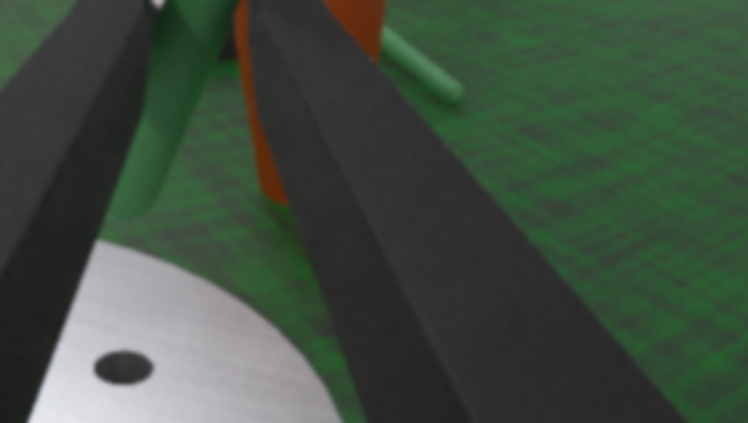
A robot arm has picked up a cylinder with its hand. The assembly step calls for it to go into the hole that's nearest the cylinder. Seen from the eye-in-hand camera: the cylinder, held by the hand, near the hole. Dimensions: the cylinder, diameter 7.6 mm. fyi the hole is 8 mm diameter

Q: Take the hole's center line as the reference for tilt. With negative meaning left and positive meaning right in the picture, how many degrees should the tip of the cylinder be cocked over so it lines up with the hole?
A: 18°

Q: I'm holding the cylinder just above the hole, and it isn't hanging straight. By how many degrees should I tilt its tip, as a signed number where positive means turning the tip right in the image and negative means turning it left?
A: 18°

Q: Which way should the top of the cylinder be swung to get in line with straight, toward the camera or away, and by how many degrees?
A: Away from the camera, 13°

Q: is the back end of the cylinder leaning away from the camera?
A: no

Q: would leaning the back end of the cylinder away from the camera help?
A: yes
